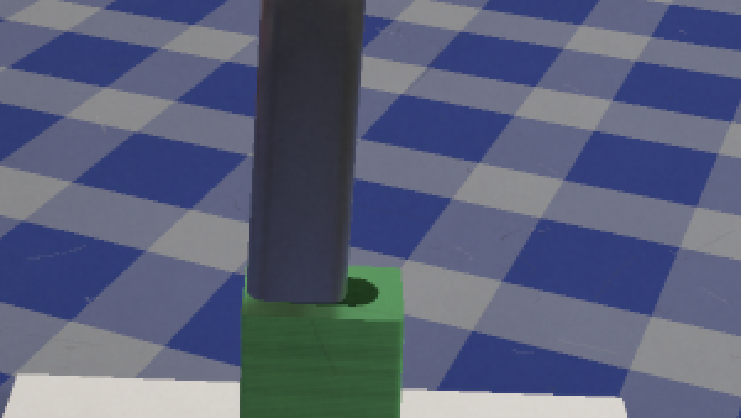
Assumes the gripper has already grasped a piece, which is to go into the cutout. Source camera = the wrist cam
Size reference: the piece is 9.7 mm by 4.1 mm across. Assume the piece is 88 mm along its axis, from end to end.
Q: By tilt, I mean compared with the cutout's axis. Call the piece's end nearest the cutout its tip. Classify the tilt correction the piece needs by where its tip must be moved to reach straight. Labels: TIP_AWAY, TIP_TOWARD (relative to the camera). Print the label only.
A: TIP_AWAY
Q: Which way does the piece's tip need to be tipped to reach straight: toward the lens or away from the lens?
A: Away from the lens, by 1.6°.
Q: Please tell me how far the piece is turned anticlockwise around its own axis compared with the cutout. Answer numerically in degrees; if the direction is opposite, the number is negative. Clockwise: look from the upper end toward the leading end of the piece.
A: 3.3
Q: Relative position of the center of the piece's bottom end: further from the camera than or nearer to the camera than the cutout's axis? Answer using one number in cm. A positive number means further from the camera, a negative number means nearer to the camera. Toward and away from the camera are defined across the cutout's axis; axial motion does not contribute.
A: -0.40
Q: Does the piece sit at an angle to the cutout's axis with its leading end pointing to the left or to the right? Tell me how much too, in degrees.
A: 1.8° left
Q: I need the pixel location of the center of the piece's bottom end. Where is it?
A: (296, 291)
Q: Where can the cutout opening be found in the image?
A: (323, 290)
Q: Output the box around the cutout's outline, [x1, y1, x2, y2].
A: [268, 275, 378, 306]
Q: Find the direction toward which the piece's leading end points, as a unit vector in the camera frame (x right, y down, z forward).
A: [-0.05, 0.97, 0.22]
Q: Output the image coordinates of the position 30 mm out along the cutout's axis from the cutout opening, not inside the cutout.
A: (331, 4)
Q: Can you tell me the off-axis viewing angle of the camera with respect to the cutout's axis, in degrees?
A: 60.0
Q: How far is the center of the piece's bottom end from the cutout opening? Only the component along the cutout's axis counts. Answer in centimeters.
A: 0.21 cm
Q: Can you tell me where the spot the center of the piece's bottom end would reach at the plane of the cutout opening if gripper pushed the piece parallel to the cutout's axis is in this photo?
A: (296, 311)
